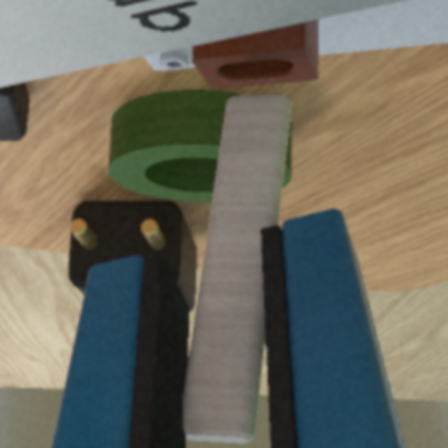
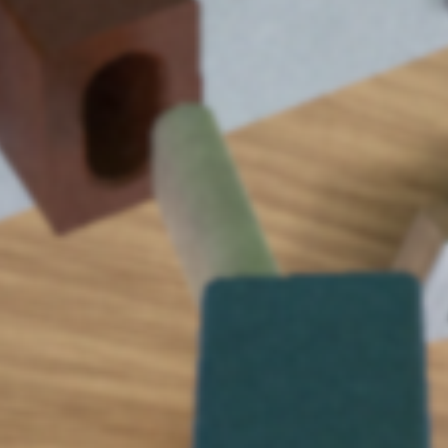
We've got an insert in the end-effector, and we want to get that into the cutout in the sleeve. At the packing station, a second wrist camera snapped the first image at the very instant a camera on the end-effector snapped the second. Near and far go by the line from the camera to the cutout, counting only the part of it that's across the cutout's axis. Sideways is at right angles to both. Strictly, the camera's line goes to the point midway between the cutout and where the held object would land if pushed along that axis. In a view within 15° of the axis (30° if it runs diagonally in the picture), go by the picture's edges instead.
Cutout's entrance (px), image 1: (256, 70)
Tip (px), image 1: (259, 99)
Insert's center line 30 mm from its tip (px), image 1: (227, 343)
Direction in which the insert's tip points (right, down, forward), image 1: [0.12, -0.87, 0.47]
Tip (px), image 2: (181, 149)
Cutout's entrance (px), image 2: (125, 121)
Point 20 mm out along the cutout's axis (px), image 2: (324, 396)
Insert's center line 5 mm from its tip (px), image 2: (211, 224)
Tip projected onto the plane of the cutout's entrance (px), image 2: (152, 110)
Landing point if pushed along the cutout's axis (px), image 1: (259, 75)

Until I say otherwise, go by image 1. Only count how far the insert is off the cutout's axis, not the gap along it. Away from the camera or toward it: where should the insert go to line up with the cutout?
Toward it

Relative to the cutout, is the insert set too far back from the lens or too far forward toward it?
Too far back from the lens, 1.4 mm.

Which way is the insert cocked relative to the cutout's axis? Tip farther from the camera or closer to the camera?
Farther

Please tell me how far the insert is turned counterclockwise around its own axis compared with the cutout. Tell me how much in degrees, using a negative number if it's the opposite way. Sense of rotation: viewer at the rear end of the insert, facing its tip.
0

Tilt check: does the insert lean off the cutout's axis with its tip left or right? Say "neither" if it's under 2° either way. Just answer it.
Right

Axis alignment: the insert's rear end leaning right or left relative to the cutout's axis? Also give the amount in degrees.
Left, 6°

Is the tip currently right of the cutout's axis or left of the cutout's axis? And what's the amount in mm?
Right, 0.4 mm
